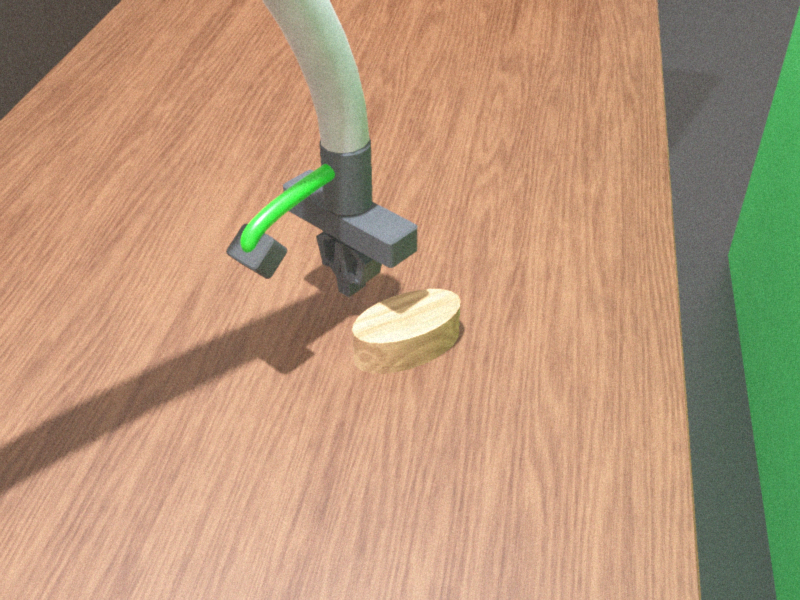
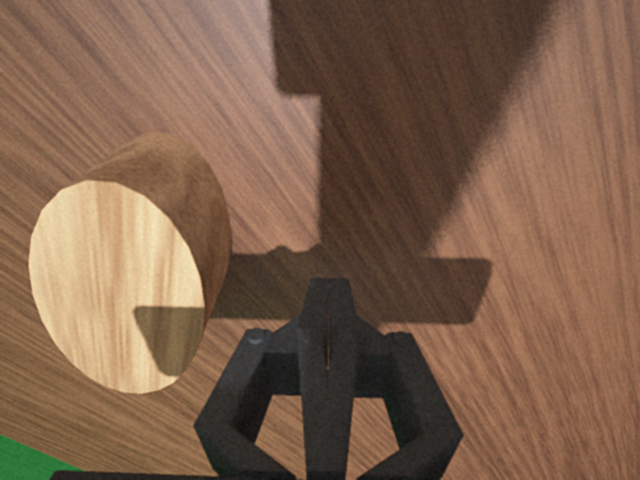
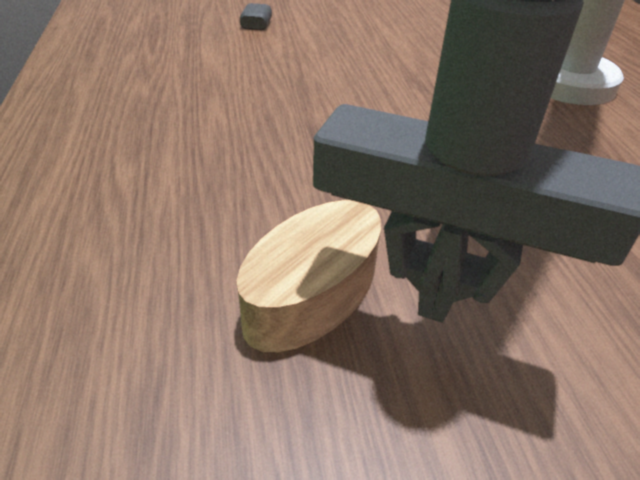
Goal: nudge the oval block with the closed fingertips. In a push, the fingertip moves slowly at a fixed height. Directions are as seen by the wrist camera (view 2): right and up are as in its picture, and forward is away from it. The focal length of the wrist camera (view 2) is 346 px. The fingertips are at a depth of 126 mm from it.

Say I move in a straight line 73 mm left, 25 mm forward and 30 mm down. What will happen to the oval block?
It slides, and turns clockwise by about 25° (seen from above).
